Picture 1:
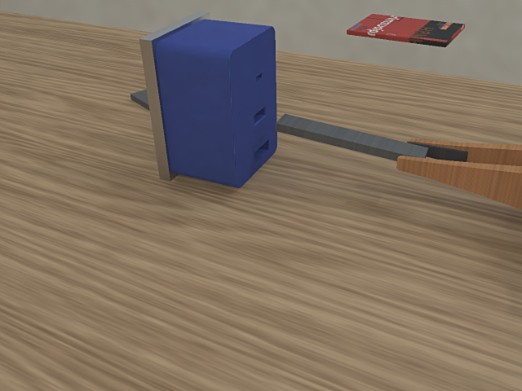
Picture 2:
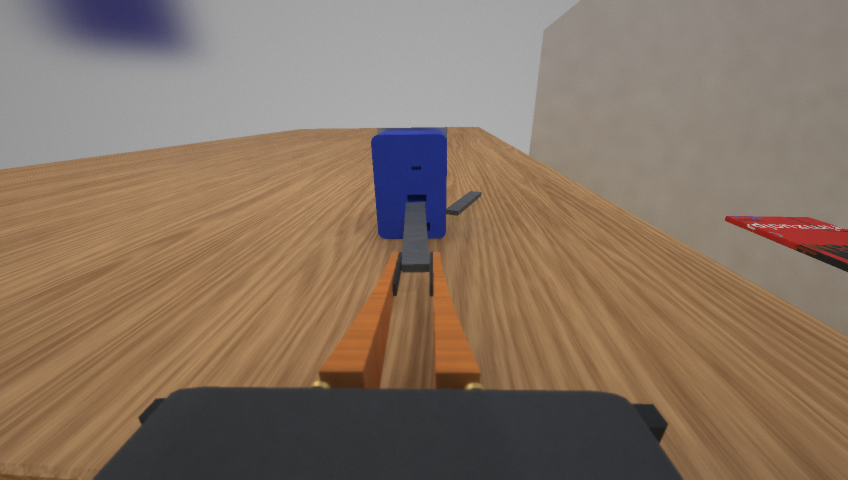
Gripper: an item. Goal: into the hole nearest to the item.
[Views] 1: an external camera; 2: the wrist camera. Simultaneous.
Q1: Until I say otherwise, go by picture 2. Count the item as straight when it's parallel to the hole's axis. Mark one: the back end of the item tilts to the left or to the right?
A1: right
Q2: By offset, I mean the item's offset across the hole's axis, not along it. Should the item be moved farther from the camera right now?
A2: No
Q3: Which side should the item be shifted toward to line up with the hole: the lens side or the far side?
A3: the lens side
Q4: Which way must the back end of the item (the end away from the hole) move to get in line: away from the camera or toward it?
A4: Toward it
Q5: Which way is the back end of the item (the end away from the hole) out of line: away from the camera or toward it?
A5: Away from the camera
